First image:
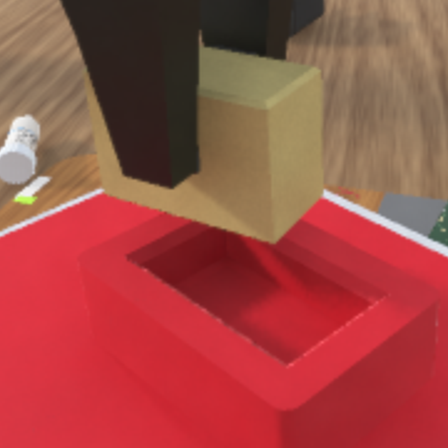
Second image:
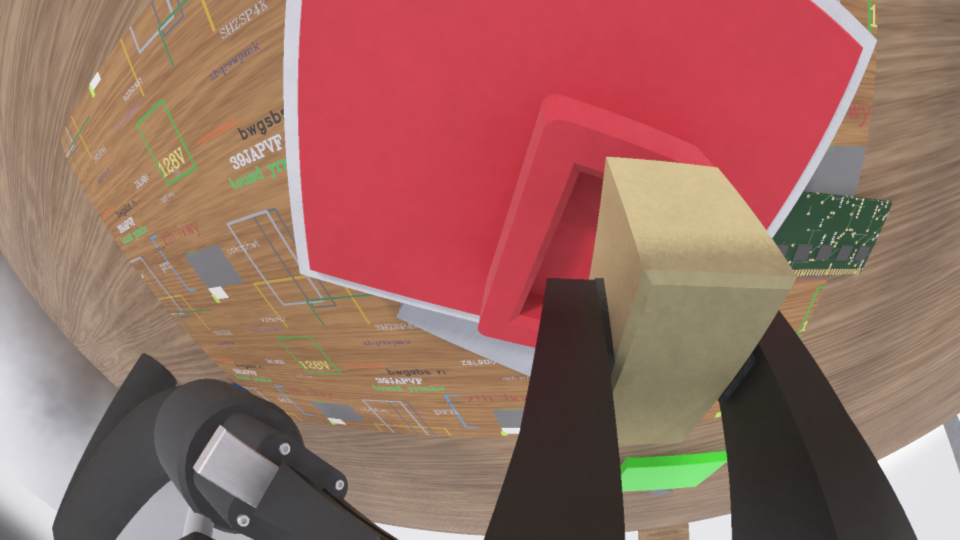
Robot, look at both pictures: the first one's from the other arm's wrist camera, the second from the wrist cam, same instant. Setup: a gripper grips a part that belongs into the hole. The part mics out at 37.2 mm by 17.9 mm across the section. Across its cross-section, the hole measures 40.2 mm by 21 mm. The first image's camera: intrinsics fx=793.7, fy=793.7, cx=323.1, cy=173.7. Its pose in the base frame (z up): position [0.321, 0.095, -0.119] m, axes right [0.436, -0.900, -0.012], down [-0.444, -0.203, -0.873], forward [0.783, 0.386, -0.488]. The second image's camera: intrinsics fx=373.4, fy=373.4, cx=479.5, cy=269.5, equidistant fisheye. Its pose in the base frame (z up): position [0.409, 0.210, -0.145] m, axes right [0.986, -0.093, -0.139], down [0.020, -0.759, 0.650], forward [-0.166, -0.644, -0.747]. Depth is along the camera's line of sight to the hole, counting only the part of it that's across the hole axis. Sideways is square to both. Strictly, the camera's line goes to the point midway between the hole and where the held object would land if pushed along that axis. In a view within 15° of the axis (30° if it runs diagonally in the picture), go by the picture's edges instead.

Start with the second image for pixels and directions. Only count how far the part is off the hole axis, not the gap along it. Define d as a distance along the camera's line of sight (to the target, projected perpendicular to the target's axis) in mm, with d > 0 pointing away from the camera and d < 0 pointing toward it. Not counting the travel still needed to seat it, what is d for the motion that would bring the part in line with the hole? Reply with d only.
9.2
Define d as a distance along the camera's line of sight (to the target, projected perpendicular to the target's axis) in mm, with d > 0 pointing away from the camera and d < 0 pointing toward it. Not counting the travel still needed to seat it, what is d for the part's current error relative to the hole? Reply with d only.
-9.2
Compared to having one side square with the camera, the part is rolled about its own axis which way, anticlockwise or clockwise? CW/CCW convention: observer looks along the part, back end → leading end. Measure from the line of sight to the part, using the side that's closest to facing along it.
Clockwise
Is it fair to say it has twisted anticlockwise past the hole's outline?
Yes
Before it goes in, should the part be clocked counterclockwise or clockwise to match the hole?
clockwise
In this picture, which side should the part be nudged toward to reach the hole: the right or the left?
It should be nudged toward the left.
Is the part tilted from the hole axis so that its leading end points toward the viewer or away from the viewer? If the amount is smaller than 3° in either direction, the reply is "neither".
neither
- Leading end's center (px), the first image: (213,198)
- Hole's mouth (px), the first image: (251,274)
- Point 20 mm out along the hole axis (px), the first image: (244,178)
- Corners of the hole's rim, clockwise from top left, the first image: (138,255), (223,212), (374,294), (287,356)
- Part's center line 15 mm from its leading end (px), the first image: (206,126)
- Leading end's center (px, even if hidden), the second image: (641,257)
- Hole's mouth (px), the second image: (592,272)
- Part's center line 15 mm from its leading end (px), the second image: (659,321)
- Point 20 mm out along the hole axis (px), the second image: (600,347)
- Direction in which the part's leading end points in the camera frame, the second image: [0.14, -0.65, 0.75]
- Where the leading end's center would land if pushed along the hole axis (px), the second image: (632,227)
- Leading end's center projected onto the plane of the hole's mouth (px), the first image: (217,239)
